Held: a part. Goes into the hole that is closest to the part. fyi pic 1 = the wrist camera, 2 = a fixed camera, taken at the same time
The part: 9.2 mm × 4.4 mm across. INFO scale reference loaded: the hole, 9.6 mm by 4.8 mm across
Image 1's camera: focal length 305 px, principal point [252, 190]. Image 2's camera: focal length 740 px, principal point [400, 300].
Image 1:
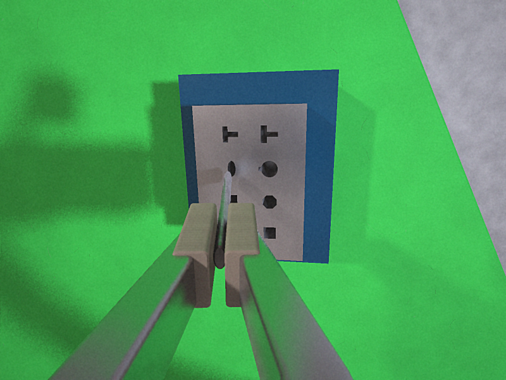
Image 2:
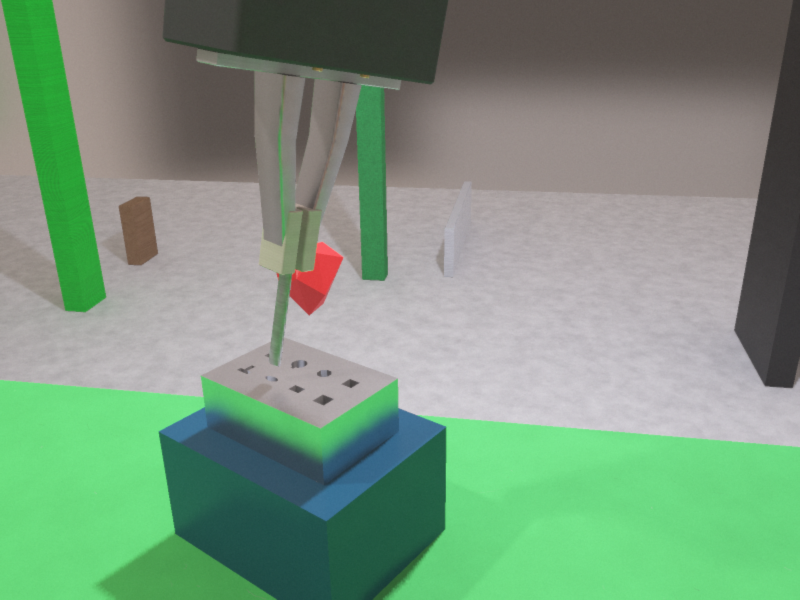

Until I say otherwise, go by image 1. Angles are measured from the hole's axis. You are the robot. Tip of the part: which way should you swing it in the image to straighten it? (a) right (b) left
a
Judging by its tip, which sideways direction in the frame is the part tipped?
Left
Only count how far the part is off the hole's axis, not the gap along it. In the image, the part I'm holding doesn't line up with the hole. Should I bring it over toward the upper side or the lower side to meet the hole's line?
upper
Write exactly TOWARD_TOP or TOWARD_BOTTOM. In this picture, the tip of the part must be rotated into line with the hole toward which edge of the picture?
TOWARD_BOTTOM
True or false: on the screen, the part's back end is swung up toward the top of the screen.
False
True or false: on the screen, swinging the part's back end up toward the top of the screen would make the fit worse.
False
